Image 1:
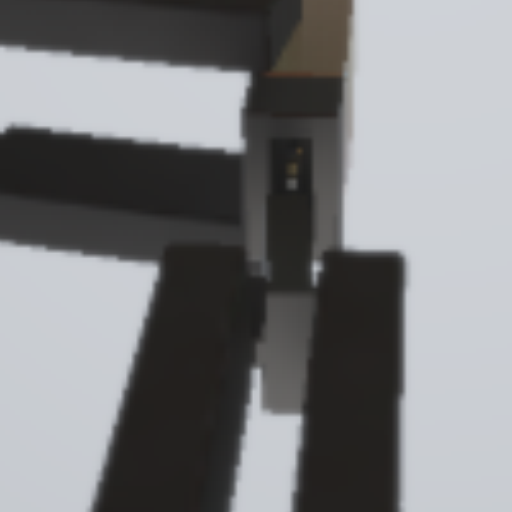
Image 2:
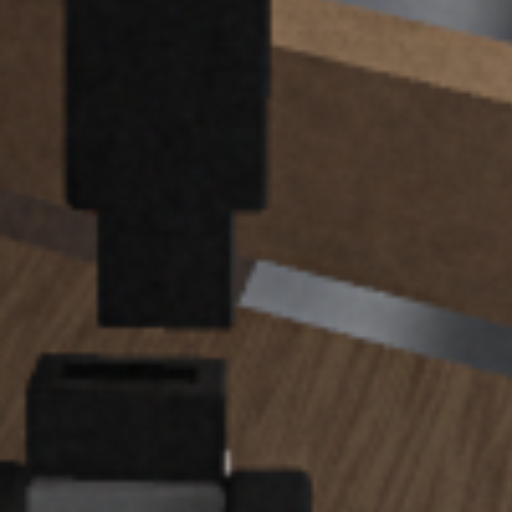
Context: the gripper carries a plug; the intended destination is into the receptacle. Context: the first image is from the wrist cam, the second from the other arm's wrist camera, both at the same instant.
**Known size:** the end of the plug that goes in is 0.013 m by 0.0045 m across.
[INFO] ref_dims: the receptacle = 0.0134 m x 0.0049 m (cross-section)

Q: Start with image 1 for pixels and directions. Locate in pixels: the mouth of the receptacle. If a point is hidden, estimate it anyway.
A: [291, 191]

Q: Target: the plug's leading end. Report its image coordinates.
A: [283, 244]

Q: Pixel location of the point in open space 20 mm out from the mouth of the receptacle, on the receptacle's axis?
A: [275, 289]

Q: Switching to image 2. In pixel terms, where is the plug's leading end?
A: [167, 324]

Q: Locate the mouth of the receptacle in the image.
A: [129, 372]

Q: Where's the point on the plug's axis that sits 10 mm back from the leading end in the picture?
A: [167, 223]

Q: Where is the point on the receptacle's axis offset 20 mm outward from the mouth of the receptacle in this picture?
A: [128, 175]

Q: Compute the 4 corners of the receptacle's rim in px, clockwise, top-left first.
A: [64, 362], [197, 365], [196, 382], [58, 379]

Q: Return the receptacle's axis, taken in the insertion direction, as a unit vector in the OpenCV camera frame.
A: [-0.02, 0.98, 0.17]

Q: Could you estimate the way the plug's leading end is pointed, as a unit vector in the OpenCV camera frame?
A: [-0.01, 1.00, 0.07]

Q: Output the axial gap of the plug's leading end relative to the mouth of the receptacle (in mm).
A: 5.2 mm

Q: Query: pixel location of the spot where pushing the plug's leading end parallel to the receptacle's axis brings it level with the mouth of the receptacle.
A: [166, 375]

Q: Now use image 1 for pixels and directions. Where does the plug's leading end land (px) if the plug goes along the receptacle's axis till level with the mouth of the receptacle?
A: [287, 219]

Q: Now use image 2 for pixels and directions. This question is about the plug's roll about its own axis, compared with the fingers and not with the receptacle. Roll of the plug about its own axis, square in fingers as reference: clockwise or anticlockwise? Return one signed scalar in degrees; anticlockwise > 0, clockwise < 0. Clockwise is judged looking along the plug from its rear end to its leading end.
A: -3

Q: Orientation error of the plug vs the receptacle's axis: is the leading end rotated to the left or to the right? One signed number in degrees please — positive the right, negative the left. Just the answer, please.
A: 0

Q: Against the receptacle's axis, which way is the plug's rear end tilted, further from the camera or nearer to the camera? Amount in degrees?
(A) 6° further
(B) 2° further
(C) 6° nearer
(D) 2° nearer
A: A

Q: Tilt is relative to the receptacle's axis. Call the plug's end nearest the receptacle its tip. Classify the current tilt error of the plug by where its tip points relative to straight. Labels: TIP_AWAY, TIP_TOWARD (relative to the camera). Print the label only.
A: TIP_TOWARD
